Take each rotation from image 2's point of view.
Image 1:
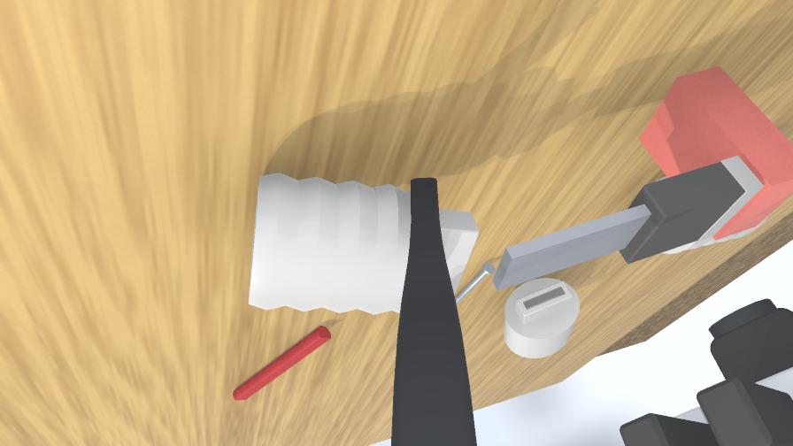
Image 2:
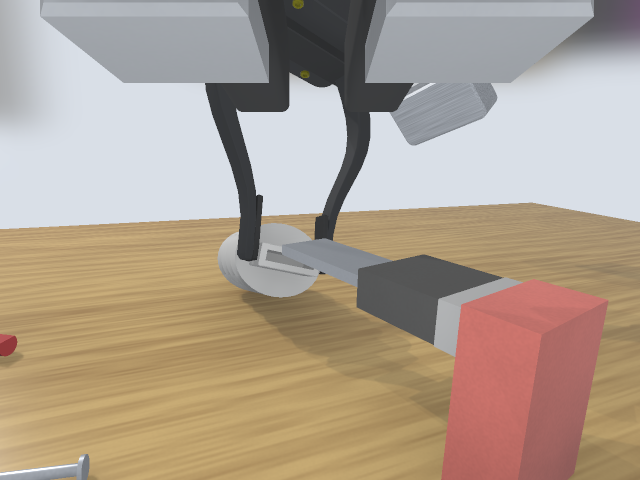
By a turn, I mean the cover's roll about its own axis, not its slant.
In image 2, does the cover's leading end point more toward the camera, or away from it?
Toward

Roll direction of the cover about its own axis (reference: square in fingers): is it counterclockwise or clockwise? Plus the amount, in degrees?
2° clockwise
